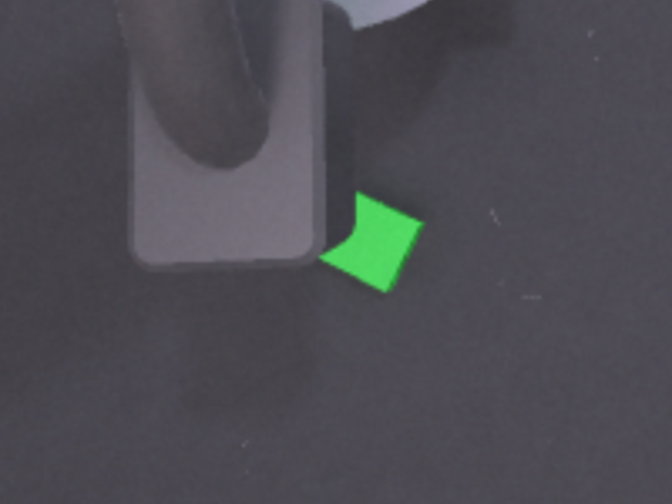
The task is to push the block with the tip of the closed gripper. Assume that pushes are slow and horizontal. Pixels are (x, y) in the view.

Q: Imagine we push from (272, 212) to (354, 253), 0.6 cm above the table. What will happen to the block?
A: It slides, and turns counterclockwise by about 30° (seen from above).
